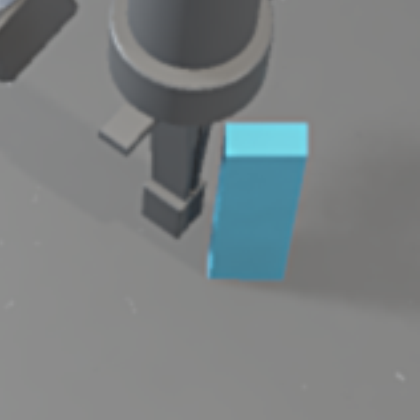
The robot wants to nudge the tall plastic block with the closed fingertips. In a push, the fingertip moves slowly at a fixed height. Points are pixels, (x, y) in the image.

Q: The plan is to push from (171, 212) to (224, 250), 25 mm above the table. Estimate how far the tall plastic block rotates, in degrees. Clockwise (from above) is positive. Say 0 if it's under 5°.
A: -25
